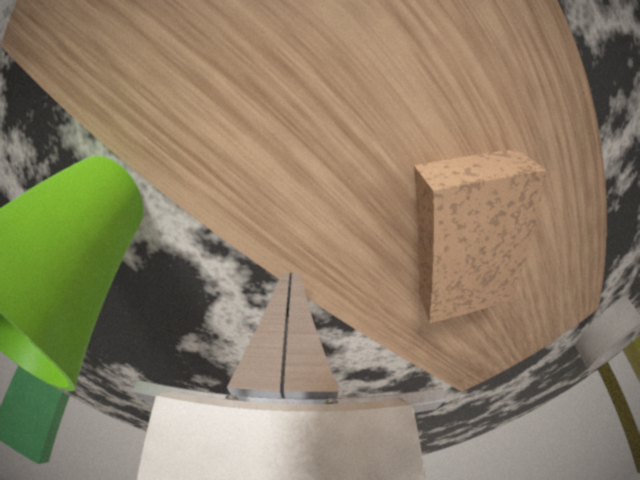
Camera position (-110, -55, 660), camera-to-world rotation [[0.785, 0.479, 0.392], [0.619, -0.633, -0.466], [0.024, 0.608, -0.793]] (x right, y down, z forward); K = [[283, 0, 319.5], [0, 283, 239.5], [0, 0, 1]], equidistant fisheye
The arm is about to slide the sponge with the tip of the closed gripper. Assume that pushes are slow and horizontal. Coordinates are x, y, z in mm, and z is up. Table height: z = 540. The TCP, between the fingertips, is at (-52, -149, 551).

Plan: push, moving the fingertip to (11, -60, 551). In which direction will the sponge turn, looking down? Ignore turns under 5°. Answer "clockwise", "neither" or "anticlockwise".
clockwise

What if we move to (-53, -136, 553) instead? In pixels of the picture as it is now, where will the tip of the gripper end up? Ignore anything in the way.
(302, 266)

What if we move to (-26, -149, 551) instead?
(327, 297)
